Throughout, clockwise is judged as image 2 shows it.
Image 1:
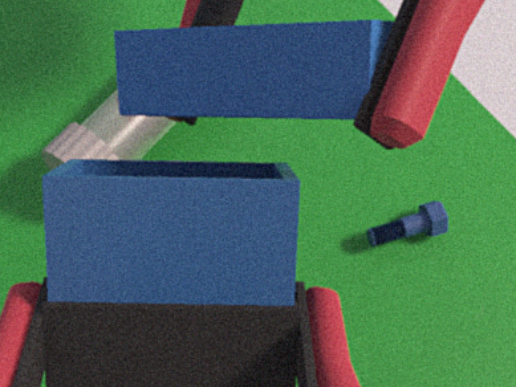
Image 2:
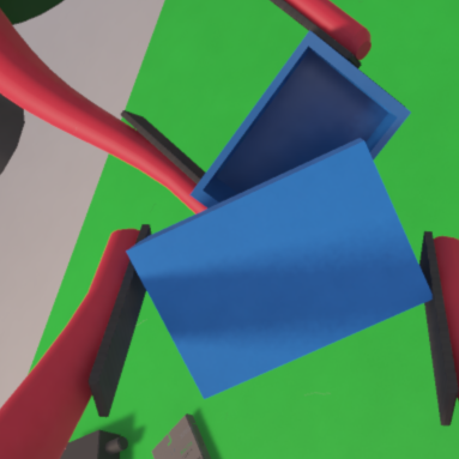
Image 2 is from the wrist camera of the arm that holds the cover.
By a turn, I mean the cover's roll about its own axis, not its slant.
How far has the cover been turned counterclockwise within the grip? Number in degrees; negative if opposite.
26
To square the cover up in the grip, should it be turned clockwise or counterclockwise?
clockwise
